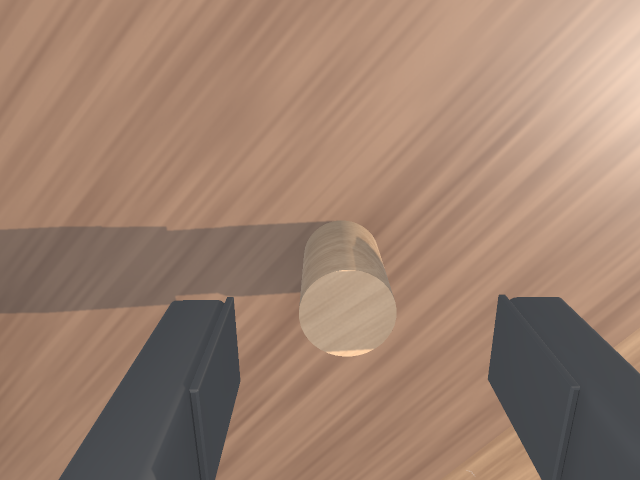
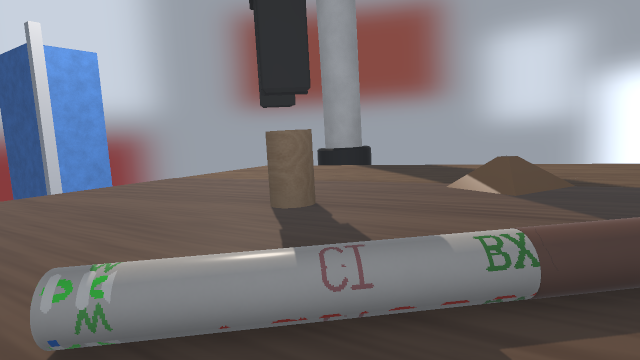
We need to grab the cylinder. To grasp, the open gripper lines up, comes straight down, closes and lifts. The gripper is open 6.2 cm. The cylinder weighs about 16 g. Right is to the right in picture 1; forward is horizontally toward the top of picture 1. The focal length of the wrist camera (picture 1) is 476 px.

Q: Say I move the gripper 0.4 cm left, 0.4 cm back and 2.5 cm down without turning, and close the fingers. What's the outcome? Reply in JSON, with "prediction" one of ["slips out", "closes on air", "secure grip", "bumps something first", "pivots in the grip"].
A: {"prediction": "secure grip"}

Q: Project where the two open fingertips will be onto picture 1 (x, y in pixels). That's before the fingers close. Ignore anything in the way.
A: (238, 307) and (448, 305)

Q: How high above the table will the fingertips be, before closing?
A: 3.7 cm

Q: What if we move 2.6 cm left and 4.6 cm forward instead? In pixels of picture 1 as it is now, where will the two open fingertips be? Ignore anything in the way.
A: (101, 150) and (395, 147)

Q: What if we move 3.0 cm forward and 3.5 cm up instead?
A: (187, 295) and (595, 291)

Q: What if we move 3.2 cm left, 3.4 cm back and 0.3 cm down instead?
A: (127, 444) and (354, 442)

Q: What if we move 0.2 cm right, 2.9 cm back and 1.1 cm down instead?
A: (256, 408) and (472, 406)
